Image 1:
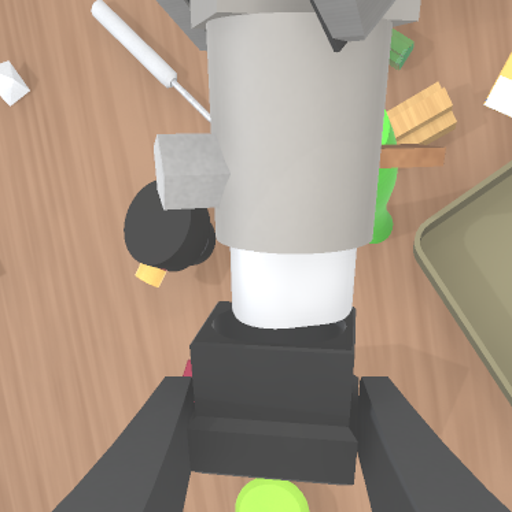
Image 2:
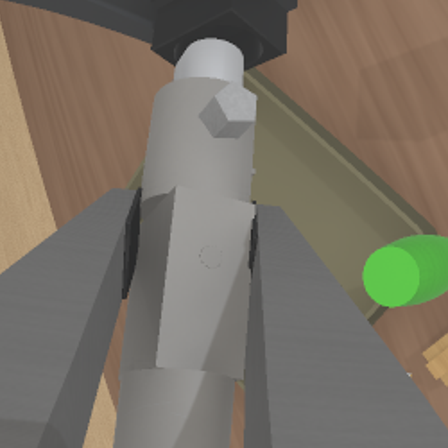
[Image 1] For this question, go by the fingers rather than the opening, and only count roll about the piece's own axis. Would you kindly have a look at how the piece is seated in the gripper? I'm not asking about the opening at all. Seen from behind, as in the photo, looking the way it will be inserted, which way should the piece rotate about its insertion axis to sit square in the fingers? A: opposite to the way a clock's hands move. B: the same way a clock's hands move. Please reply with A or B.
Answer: A

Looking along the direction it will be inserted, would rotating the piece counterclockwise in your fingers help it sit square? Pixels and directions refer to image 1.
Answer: Yes

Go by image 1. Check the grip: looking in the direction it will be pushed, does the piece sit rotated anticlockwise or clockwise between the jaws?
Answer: It sits rotated clockwise between the jaws.

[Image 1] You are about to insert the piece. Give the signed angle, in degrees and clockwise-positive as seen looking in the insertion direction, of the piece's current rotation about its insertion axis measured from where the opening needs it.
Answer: -25°

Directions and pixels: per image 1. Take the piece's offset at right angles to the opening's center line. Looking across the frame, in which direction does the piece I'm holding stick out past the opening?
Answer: To the right.

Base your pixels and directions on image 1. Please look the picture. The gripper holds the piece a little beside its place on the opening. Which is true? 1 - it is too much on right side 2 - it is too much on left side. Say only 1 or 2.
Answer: 1

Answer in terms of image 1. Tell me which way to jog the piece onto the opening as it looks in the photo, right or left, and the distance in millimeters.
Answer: Left, 2 millimeters
